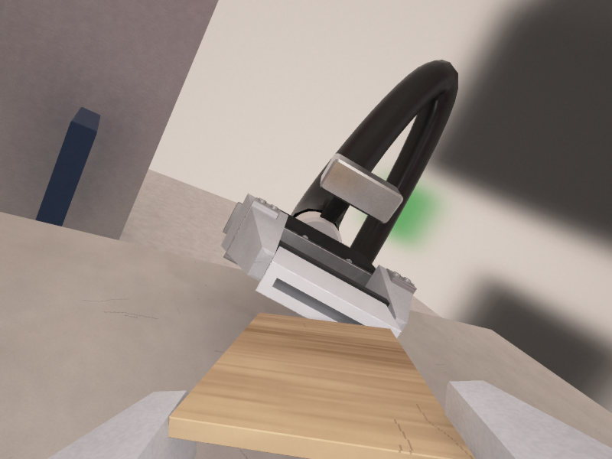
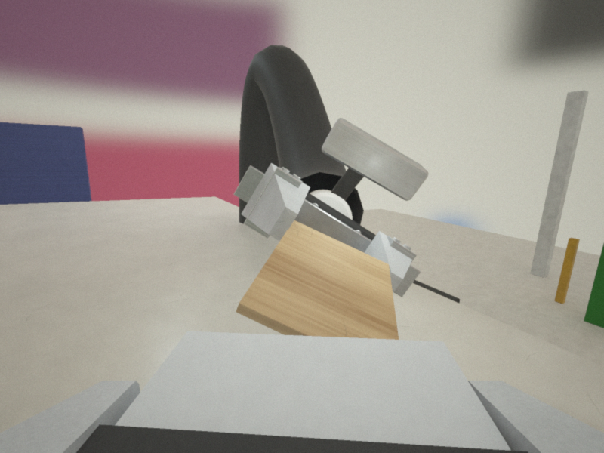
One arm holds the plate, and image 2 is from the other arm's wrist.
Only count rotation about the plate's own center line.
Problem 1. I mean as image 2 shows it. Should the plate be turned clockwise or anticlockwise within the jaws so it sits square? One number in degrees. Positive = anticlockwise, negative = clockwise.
-8
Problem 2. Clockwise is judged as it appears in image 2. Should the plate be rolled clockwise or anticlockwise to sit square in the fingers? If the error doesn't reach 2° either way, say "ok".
Clockwise
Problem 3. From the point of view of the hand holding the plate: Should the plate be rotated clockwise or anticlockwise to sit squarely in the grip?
Anticlockwise
